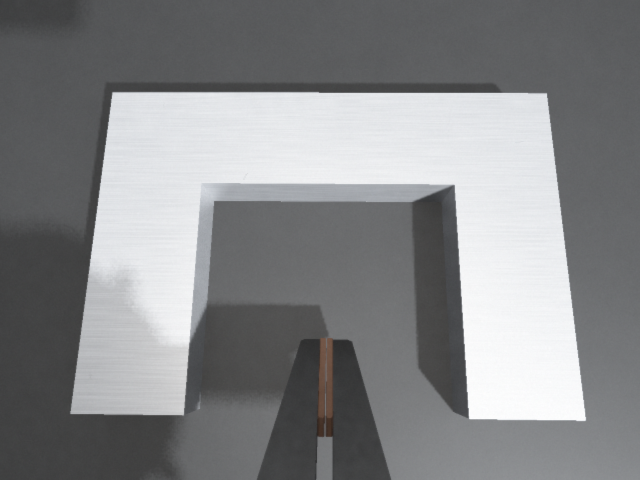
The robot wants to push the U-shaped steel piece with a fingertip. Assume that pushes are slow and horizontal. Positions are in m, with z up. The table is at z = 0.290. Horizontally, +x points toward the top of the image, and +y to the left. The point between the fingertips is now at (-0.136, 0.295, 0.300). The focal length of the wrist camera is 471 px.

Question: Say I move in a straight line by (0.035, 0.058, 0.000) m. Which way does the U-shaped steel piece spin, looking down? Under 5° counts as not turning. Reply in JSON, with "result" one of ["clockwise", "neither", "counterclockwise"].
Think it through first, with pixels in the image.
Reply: The push goes from (326, 347) to (121, 220).
In the image, it goes mostly left.
The center of mass is at (327, 218).
The push's line passes below the center of mass.
Pushing left, below the center of mass, turns it clockwise.
Answer: {"result": "clockwise"}
